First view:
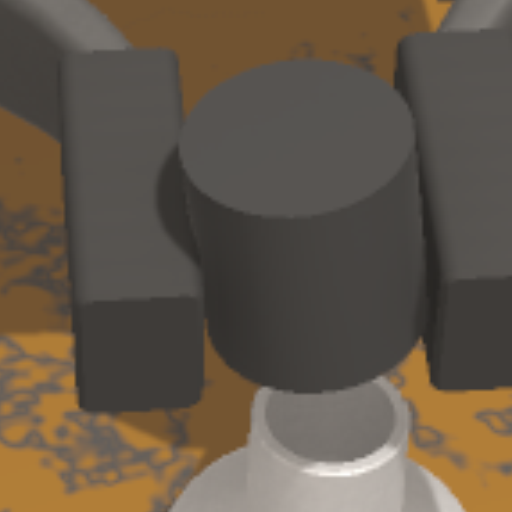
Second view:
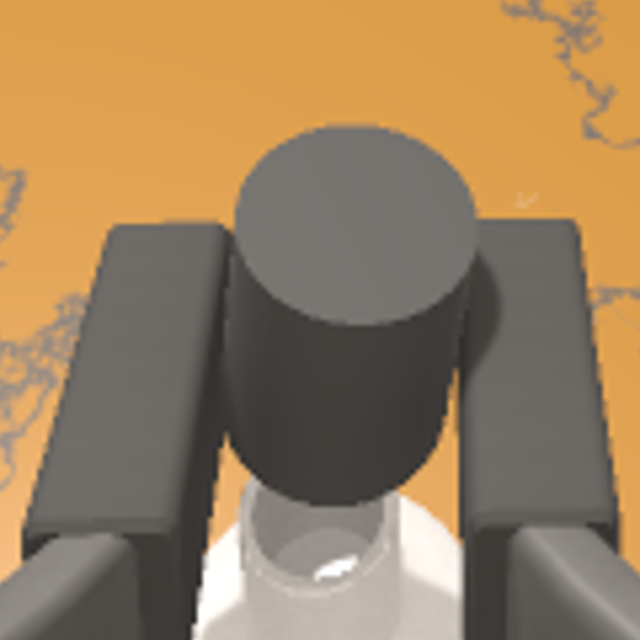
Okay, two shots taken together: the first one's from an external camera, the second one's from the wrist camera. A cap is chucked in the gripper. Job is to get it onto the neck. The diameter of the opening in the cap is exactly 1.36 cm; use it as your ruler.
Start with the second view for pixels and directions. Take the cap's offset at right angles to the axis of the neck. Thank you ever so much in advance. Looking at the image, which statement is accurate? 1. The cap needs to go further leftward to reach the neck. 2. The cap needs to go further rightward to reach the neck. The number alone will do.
1
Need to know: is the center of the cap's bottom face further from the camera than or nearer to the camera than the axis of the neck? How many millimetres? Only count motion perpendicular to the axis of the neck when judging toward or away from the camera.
0.4 mm further
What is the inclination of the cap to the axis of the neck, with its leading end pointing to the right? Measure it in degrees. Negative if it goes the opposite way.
-7
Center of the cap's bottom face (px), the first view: (317, 314)
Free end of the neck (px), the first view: (330, 414)
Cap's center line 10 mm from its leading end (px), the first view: (305, 215)
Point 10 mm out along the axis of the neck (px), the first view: (337, 320)
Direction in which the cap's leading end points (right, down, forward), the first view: [0.12, 0.76, 0.64]
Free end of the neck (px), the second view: (318, 508)
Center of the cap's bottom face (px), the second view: (334, 395)
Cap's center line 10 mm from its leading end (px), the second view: (347, 297)
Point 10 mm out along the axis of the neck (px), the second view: (312, 416)
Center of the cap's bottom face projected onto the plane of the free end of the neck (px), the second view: (340, 499)
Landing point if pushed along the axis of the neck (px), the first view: (310, 420)
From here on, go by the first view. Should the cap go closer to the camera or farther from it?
Farther
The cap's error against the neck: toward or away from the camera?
Toward
